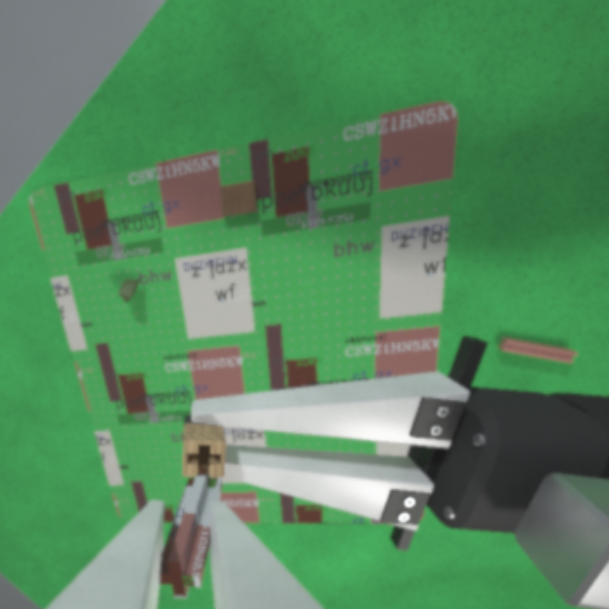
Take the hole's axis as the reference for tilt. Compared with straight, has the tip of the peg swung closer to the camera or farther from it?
farther
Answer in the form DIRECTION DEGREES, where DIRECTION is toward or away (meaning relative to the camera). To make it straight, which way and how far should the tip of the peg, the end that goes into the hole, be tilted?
toward 2
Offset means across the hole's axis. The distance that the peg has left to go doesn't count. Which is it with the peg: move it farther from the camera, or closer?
Move it farther from the camera, 3.4 mm.
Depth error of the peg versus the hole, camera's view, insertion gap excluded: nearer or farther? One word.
nearer
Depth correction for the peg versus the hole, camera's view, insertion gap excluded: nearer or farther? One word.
farther
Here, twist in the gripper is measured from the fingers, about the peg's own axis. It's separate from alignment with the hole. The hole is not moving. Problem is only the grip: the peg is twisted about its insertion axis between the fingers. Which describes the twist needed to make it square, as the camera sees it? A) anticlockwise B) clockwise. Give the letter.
B
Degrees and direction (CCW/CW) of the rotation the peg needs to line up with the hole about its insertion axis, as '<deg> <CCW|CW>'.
8 CW
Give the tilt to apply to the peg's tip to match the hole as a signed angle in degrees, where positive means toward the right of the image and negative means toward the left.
-11°
